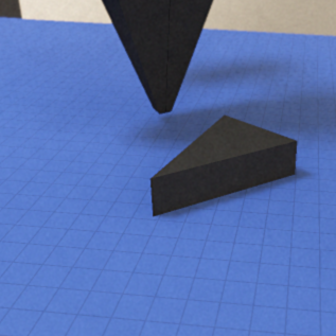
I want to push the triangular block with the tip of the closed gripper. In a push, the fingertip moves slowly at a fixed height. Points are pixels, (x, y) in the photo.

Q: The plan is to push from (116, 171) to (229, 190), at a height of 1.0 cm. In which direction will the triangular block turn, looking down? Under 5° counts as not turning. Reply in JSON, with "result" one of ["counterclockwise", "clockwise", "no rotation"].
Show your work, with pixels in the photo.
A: In the photo, it goes mostly right.
The center of mass is at (227, 159). Projected to the push's height, it's at (227, 153).
The push's line passes below the center of mass.
Pushing right, below the center of mass, turns it counterclockwise.
Answer: {"result": "counterclockwise"}
